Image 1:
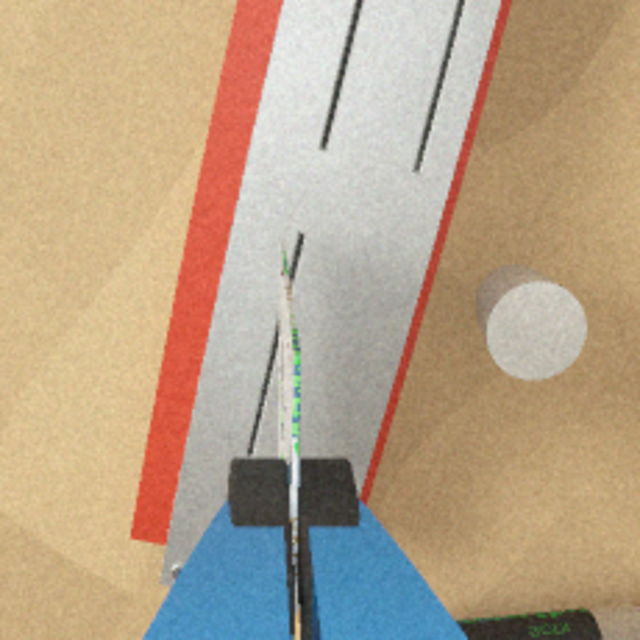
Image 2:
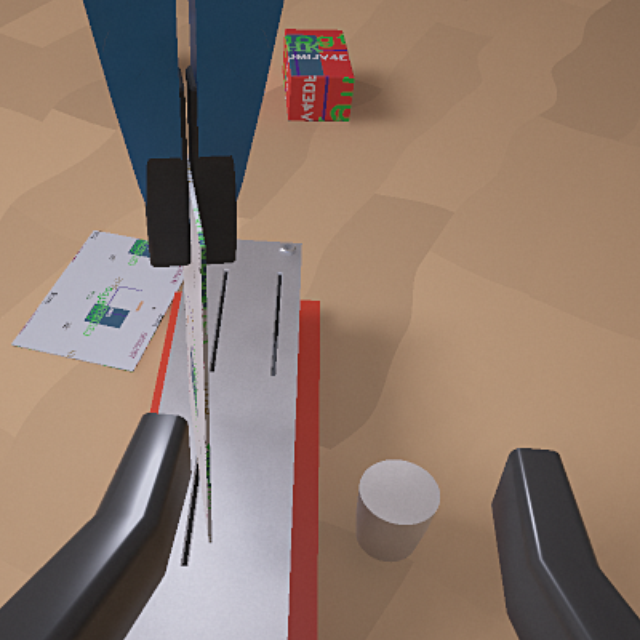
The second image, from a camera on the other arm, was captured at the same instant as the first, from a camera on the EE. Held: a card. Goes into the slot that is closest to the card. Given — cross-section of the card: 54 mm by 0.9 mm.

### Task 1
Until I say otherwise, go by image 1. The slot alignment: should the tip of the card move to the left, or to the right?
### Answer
left

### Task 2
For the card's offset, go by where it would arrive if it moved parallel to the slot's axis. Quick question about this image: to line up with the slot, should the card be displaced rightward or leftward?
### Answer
It should be displaced leftward.

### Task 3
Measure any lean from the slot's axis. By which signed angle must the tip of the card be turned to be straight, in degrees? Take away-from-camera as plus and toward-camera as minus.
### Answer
-4°

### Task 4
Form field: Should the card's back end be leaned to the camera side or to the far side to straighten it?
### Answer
The back end should be leaned 4° to the far side.

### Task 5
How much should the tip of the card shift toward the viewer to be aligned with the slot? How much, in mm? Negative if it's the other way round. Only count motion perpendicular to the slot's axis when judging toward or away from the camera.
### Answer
0.3

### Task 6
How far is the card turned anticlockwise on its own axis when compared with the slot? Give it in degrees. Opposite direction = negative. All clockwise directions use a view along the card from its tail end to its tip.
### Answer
12

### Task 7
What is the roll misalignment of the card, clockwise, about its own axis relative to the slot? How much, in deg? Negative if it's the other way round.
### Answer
-12

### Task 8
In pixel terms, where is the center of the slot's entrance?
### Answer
[274, 349]

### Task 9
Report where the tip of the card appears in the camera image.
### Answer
[280, 363]

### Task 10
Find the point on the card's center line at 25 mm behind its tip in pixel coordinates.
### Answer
[283, 401]

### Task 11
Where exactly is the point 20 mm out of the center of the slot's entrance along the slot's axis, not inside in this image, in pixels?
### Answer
[275, 382]

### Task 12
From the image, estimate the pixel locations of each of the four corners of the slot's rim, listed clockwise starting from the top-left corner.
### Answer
[298, 238], [304, 239], [252, 453], [247, 452]

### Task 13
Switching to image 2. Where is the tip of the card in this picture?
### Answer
[199, 465]

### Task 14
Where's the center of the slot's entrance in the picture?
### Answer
[196, 483]

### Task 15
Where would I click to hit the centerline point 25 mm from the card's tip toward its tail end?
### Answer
[197, 400]

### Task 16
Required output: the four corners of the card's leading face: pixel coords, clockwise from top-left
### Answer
[189, 403], [192, 403], [211, 539], [208, 539]

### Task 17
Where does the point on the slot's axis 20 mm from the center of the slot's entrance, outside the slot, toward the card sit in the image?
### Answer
[193, 438]

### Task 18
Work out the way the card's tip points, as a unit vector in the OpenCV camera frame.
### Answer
[-0.03, 0.69, 0.73]

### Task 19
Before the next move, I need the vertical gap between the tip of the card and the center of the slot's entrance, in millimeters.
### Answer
8.2

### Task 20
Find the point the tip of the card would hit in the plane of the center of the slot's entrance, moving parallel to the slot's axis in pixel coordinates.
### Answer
[200, 483]

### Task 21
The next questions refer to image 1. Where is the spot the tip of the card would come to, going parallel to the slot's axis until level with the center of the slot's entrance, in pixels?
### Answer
[280, 350]
